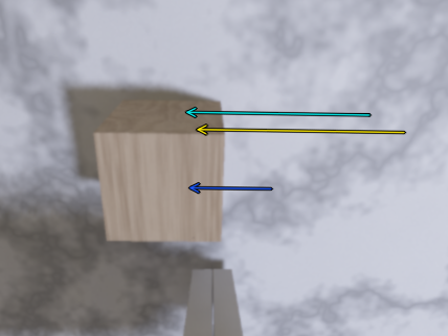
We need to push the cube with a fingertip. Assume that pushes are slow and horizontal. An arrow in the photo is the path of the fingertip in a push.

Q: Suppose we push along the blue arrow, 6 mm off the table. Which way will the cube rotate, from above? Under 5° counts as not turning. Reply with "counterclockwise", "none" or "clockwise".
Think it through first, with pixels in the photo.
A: The push goes from [271, 188] to [190, 187].
In the photo, it goes mostly left.
The center of mass is at [168, 165]. Projected to the push's height, it's at [171, 153].
The push's line passes below the center of mass.
Pushing left, below the center of mass, turns it clockwise.
Answer: clockwise
